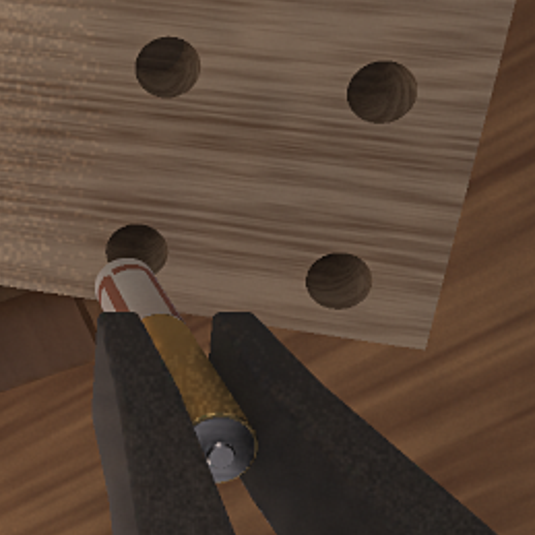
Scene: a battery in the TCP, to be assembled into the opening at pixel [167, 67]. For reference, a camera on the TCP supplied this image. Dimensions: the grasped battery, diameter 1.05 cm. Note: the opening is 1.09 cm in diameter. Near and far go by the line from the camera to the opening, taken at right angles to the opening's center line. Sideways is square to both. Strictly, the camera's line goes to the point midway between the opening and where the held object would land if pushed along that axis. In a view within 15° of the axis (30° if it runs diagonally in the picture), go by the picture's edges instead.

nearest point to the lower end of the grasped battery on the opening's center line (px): (175, 79)
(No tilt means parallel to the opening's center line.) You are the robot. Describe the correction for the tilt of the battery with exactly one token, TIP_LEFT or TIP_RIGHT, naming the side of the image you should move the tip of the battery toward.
TIP_RIGHT
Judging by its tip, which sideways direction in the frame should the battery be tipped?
Right
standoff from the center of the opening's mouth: 7.9 mm
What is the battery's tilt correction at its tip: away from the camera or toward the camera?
The tip needs 4° away from the camera.
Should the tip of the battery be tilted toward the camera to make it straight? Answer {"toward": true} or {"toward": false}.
{"toward": false}
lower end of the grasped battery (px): (124, 284)
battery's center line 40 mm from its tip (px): (206, 430)
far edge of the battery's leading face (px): (133, 308)
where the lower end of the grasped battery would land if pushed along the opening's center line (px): (119, 264)
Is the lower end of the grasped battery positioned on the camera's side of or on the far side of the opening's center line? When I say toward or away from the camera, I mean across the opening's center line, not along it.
far side
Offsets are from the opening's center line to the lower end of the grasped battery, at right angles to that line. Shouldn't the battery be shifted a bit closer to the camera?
Yes
